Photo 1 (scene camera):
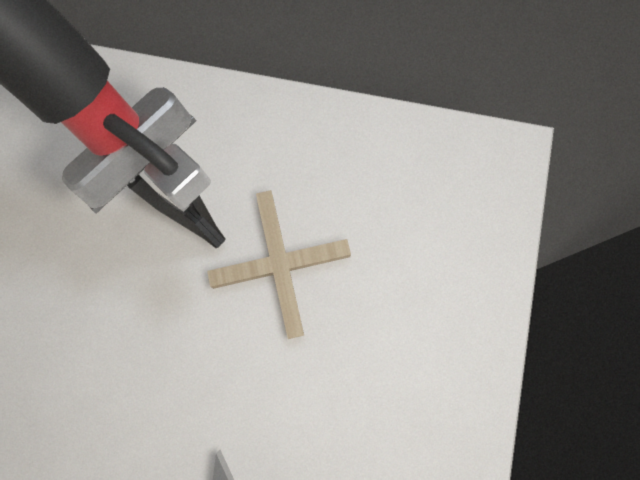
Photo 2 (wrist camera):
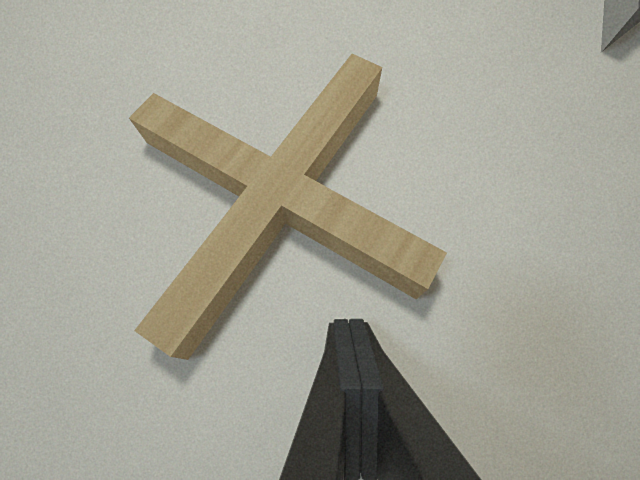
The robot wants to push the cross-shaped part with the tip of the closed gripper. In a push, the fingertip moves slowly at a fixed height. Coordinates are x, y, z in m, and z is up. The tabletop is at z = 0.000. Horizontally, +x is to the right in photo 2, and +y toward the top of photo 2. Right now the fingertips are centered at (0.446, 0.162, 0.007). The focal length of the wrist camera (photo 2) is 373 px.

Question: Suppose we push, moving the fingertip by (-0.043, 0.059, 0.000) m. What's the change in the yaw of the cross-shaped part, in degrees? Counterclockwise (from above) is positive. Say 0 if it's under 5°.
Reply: -19

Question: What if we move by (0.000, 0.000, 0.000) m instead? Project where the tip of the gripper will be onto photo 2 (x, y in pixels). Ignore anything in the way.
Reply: (348, 352)
